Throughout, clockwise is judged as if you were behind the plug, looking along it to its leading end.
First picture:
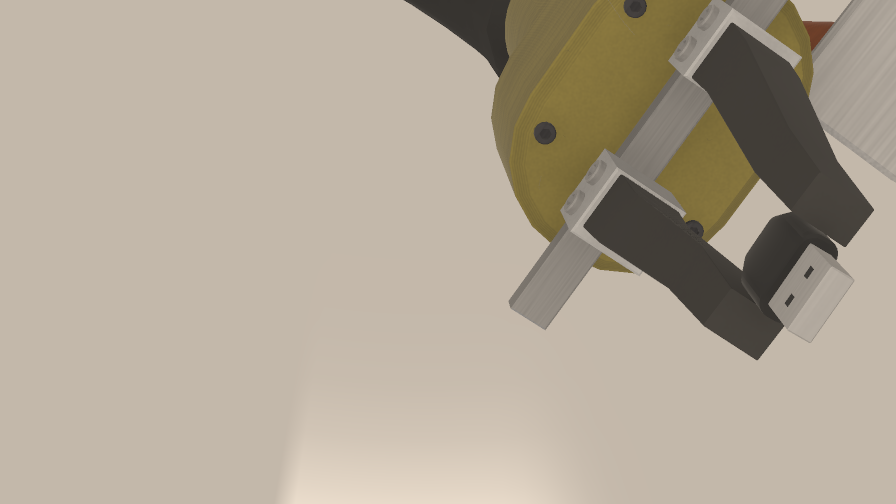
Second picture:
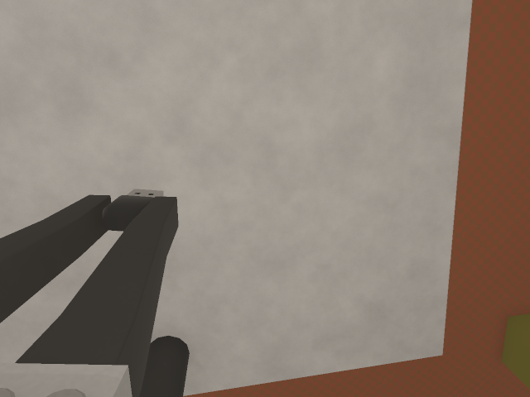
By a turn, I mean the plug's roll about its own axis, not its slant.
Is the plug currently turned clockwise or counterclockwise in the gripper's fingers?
Clockwise
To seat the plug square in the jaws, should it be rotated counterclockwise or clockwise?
Counterclockwise
